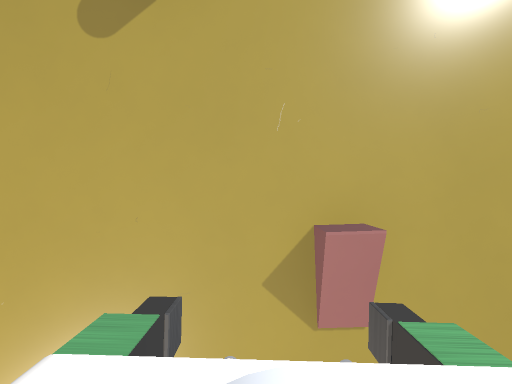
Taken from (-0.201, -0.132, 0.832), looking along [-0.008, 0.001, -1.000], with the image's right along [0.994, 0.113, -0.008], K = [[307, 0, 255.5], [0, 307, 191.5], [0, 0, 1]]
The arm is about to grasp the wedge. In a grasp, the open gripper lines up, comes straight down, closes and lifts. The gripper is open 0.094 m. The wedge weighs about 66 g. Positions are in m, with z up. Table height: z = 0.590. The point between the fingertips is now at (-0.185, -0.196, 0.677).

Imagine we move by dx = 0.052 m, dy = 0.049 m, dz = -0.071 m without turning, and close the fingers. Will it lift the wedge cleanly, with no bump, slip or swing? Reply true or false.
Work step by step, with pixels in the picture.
Open fingertips: (283, 221) and (411, 224)
Their height above the table: 0.016 m
Way in: clear.
The fingers overlap it by 0.027 m from their tips.
Width at the pads: 0.038 m
Once gripped, the pads press on it head-on.
Weight: about 66 g
Center of mass: (345, 264), 0.026 m horizontally from the middle of where it's gripped
The pads can hold that.
Answer: true

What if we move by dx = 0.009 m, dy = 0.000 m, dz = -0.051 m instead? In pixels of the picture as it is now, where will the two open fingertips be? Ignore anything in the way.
(214, 289) and (354, 293)

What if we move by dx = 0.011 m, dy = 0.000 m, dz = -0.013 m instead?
(208, 312) and (380, 317)
